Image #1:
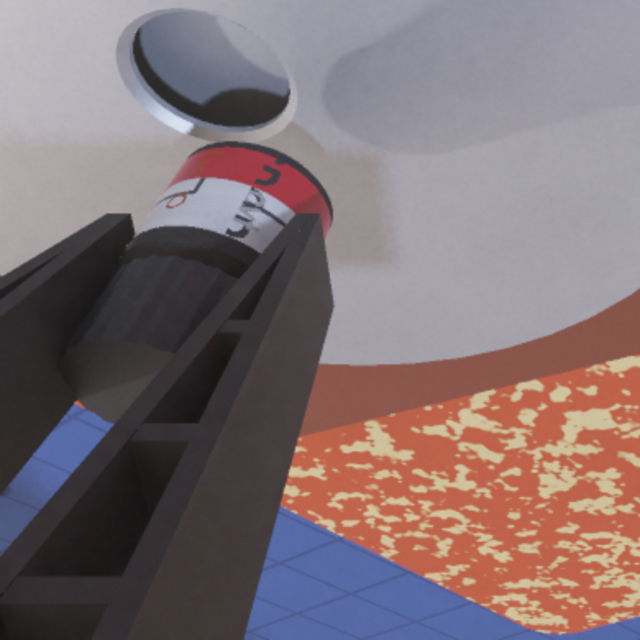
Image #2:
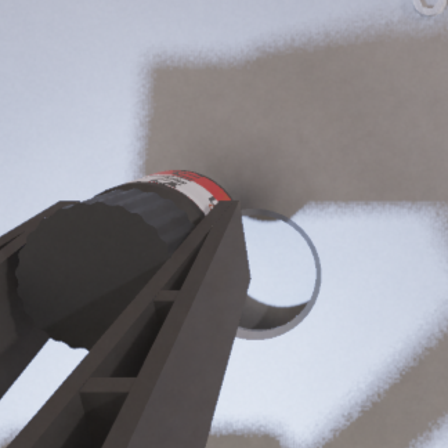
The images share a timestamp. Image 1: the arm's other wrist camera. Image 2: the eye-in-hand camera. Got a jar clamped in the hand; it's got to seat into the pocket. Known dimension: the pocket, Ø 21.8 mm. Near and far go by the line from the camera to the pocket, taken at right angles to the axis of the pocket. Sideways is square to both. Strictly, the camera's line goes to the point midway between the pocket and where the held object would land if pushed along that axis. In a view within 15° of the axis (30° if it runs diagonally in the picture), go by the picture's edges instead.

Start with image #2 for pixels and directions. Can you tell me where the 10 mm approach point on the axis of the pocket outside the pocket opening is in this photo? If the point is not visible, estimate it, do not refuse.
(237, 286)
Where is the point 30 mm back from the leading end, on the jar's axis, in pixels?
(108, 270)
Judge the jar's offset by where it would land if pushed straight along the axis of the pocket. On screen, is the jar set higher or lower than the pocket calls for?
higher
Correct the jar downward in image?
Yes
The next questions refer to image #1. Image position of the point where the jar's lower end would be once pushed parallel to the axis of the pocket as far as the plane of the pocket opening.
(287, 134)
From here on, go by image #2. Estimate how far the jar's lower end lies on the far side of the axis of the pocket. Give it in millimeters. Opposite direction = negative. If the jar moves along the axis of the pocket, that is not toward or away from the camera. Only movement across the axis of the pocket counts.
3.1
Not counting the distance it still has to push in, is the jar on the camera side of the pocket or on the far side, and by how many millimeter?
On the far side, 3.1 mm.
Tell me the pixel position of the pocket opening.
(254, 274)
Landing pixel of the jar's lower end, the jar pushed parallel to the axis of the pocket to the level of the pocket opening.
(206, 220)
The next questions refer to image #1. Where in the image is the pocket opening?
(208, 80)
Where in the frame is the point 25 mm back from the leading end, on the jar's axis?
(182, 332)
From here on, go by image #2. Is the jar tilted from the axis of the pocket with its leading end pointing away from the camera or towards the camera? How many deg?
Away, 2.2 degrees
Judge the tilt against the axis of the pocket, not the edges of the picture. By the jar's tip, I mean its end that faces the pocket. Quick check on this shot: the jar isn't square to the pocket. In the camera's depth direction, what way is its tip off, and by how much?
Away from the camera, 2.2°
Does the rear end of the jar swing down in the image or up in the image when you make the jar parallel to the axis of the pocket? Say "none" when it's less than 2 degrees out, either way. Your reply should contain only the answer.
Up
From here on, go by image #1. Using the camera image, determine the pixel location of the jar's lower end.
(263, 188)
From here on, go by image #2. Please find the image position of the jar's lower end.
(182, 229)
